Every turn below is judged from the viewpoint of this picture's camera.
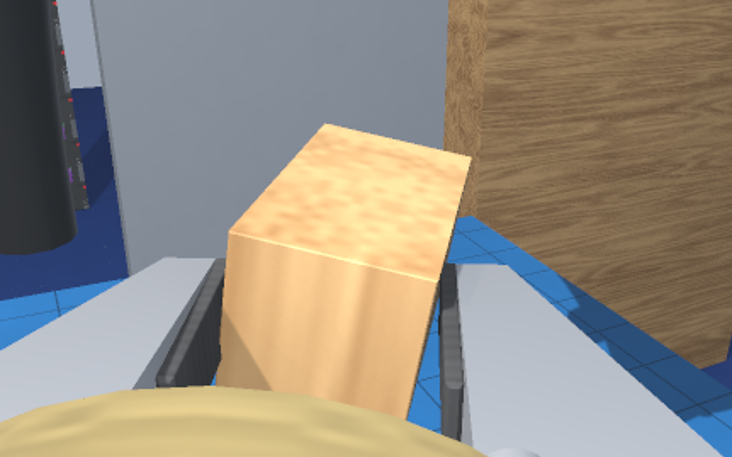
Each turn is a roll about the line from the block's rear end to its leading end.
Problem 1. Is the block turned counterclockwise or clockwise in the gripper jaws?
Clockwise

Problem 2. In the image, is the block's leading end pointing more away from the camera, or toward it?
Away
